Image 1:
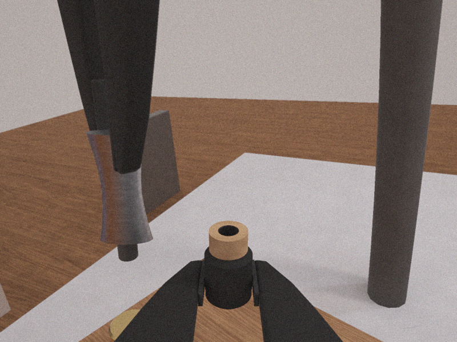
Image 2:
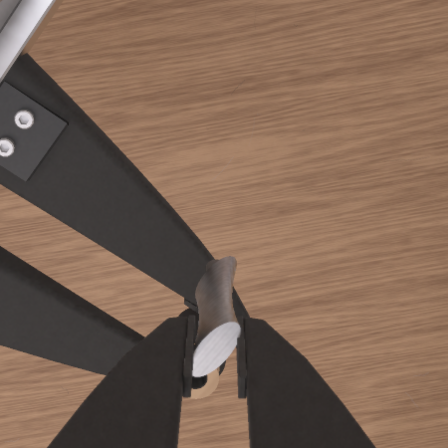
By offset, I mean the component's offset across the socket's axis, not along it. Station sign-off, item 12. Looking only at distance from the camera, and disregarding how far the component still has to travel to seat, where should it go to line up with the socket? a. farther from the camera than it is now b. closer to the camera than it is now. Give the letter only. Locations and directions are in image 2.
a

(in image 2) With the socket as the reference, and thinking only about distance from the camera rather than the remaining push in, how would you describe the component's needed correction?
Further from the camera

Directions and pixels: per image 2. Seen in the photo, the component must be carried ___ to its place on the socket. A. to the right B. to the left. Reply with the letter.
B

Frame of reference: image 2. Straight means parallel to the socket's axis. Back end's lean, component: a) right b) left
a

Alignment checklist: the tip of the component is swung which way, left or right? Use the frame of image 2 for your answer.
left

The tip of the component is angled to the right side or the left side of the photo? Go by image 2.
It is angled to the left side.
